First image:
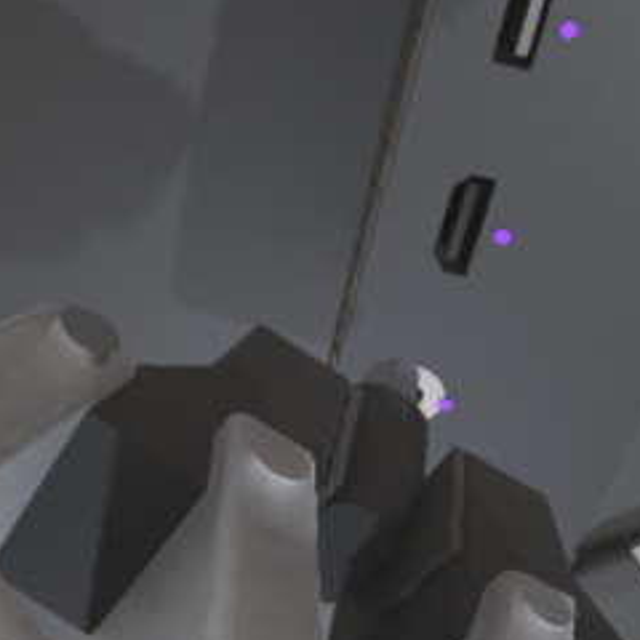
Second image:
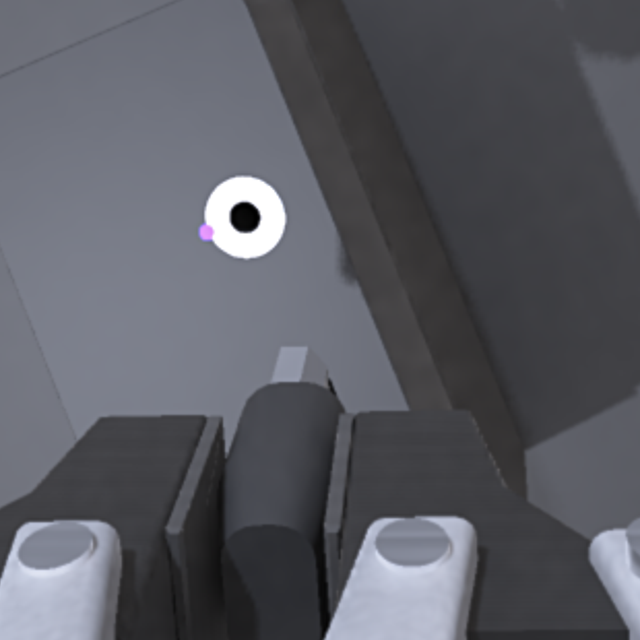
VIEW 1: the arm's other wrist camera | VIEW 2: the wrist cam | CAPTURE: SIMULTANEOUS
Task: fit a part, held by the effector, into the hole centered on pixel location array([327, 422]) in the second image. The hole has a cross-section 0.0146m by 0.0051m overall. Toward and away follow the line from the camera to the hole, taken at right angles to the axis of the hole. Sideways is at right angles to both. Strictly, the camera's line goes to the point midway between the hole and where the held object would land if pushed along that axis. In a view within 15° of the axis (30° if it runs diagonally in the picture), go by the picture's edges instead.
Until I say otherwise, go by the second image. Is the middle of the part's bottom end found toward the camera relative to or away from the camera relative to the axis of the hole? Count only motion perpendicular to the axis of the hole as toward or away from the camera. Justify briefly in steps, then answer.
The second image: tip at (308, 410), hole at (327, 422)
The first image: tip at (366, 404), hole at (462, 225)
Let g be the gap along the axis, d the offset away from the second image's camera, and s the offset to the right in the second image
s ≈ -2.5 mm
In the second image it looks -0.3 mm out along the axis: 0.43 g + 0.9 d + 0.02 s = -0.3
In the first image it looks 19.8 mm out along the axis: 0.47 g - 0.46 d - 0.76 s = 19.8
Solving: g = 25.8 mm, d = -12.6 mm
Answer: Toward
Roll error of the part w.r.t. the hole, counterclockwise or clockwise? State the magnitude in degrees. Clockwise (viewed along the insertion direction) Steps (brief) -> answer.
Across its tip, its midline runs from (286, 410) to (330, 409)
Matched to the hole, that would run from (288, 417) to (328, 402)
So it's rolled about 20° clockwise
Answer: Clockwise, 20 degrees
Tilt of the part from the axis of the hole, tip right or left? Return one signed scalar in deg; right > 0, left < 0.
-7
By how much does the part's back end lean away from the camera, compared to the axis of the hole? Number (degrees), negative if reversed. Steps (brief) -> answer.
If it were straight, the part would be seen about 25° from end-on
It's seen about 30° from end-on
Its back end leans 30 - 25 = 5° away from the camera, so its tip points toward the camera
Answer: 5
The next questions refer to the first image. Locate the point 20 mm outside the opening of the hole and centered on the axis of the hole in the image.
(459, 310)
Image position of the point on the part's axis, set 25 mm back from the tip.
(336, 545)
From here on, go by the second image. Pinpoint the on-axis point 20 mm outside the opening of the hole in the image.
(295, 500)
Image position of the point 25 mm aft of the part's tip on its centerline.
(273, 584)
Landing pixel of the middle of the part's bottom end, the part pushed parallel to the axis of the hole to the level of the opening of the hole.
(347, 325)
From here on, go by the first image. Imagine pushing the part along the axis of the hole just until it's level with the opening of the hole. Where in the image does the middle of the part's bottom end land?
(386, 281)
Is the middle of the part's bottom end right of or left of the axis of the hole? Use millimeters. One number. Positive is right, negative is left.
-8.9
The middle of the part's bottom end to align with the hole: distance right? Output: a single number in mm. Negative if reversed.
8.9
